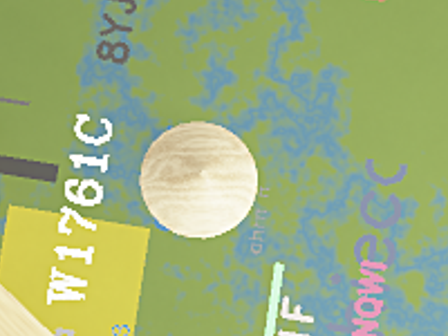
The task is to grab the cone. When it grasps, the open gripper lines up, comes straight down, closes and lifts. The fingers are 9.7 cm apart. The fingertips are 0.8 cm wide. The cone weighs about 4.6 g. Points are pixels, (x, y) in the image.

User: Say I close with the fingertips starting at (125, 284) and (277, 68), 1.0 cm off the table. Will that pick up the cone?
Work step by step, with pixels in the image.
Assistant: Way in: clear.
The fingers overlap it by 0.5 cm from their tips.
They meet a corner or a slope.
That's too steep for friction to hold.
Answer: No
